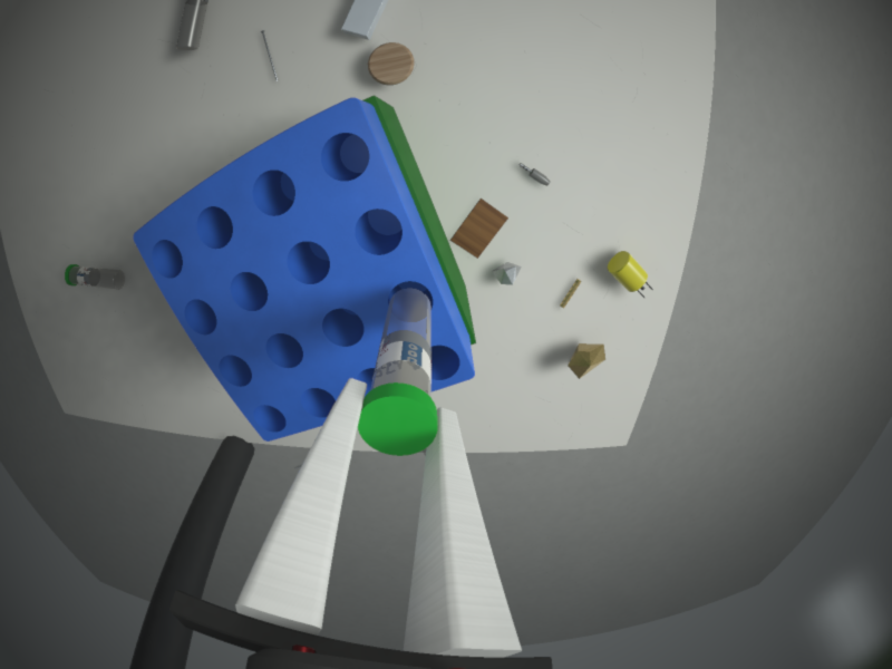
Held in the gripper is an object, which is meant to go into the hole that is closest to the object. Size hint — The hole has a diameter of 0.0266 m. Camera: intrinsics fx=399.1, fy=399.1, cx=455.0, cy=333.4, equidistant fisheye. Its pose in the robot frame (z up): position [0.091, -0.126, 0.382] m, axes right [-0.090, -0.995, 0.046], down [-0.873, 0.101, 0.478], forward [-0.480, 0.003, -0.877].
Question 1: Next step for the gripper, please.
It's lined up and straight, so guide it straight in.
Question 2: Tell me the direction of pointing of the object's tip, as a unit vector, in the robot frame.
[0.00, 0.01, -1.00]
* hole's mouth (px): (410, 302)
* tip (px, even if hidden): (409, 307)
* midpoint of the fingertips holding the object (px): (399, 404)
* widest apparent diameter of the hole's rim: 45 px
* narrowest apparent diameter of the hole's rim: 41 px
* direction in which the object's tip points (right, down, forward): [-0.05, -0.48, 0.88]
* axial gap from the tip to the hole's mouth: 0.007 m
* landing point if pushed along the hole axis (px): (410, 302)
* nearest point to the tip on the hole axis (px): (409, 306)
